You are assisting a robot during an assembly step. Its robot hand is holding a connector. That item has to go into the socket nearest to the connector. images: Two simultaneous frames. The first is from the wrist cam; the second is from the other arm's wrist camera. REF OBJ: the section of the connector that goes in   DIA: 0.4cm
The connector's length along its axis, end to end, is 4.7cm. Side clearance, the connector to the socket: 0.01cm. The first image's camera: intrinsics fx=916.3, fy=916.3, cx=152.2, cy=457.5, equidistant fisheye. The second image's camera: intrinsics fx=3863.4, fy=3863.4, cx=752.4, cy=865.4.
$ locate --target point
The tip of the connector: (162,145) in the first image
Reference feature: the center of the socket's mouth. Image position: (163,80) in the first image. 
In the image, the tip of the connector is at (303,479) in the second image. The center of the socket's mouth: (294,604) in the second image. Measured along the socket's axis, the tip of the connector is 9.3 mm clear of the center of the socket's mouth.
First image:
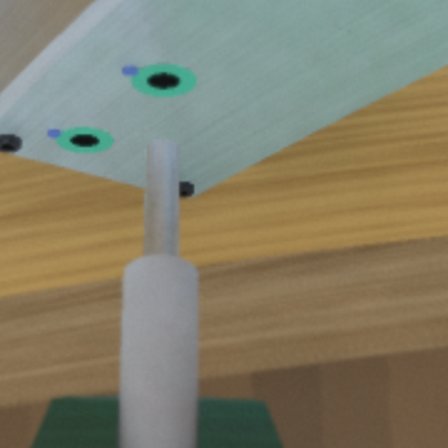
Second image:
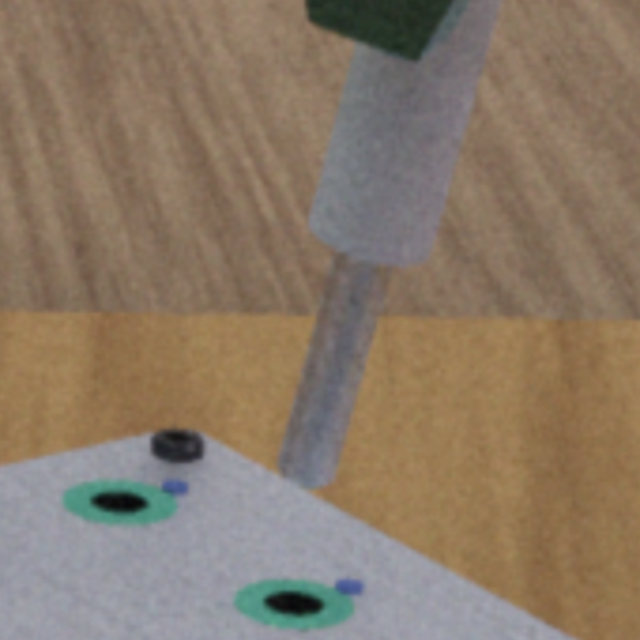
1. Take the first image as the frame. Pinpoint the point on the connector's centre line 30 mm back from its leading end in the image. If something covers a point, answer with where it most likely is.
(159,371)

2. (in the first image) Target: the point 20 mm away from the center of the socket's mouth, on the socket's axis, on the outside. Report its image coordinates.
(162,226)

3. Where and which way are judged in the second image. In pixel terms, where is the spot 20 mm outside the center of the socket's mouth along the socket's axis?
(313,330)

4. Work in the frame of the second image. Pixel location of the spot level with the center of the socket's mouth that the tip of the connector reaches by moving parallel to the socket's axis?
(294,603)

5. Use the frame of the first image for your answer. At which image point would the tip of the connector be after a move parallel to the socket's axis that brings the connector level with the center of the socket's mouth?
(163,80)

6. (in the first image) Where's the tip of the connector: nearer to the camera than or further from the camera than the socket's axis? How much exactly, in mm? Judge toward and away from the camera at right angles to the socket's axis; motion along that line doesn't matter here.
0 mm

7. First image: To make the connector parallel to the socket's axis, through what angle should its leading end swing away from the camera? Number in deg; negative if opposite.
-10.5

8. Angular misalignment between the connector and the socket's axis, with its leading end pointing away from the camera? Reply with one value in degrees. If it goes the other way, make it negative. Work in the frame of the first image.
10.5

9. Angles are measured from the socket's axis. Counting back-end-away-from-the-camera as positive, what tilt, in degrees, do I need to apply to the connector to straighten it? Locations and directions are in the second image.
2.6 degrees

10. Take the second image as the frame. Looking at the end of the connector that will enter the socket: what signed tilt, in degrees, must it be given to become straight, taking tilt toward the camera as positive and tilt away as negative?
2.6°
